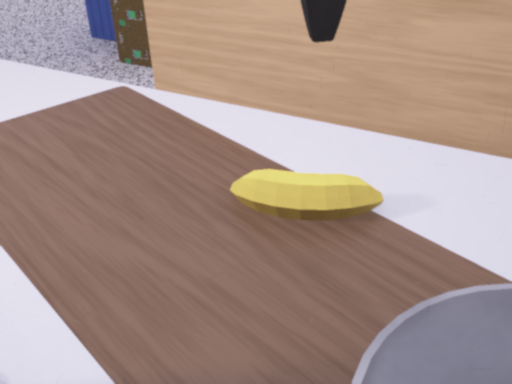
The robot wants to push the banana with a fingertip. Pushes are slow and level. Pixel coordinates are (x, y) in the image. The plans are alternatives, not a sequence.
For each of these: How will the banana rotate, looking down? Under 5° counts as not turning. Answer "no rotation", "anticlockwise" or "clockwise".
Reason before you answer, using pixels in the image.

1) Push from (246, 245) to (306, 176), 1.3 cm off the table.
Center of mass: (303, 194)
Looking along the push, its line passes 0.8 cm left of the center of mass.
Pushing on the left turns it clockwise.
Answer: clockwise

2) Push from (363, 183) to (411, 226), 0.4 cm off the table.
Center of mass: (303, 194)
Looking along the push, its line passes 5.6 cm left of the center of mass.
Pushing on the left turns it clockwise.
Answer: clockwise
